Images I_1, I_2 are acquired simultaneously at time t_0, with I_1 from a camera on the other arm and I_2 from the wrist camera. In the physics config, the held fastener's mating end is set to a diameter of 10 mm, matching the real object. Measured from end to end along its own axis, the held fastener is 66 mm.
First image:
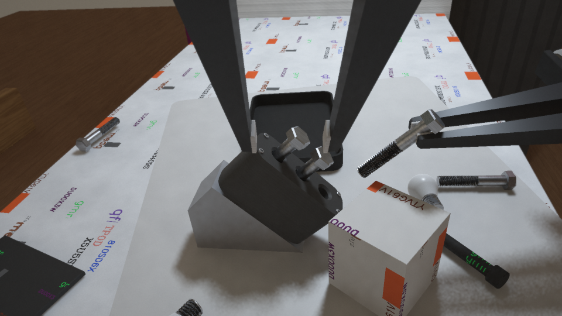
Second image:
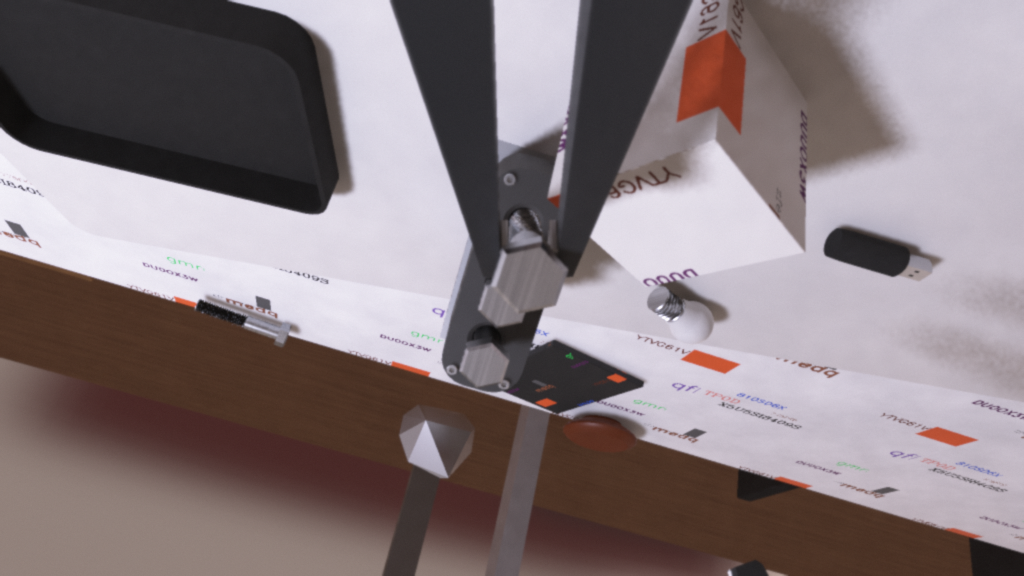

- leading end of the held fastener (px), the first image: x=361, y=172
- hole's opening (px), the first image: x=325, y=191
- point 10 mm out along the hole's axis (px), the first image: x=334, y=184
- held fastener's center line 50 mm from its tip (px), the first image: x=417, y=132
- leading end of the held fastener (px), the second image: x=524, y=223
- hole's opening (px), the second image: x=523, y=223
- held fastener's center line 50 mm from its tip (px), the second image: x=528, y=261
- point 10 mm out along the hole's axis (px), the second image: x=523, y=229
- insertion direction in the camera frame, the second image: [0.00, -0.30, 0.95]
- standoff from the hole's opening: 31.2 mm
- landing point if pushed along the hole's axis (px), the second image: x=523, y=205
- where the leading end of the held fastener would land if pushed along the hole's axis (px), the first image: x=331, y=194

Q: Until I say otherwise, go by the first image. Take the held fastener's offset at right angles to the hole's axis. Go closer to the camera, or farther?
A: Closer.

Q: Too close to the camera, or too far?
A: Too far.

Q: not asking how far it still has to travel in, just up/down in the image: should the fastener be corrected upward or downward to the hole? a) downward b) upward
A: b

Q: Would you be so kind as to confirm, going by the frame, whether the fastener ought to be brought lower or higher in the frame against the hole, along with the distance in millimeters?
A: Higher, 4.7 mm

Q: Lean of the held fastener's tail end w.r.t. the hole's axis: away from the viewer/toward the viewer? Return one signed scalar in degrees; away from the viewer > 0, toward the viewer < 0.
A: 0.8

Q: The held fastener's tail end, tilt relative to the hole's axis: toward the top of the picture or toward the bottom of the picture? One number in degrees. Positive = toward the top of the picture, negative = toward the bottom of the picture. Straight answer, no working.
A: -0.8

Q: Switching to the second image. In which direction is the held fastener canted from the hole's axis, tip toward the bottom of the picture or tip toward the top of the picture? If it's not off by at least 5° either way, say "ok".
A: ok

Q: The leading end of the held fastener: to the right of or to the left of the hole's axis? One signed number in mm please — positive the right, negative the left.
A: -0.1
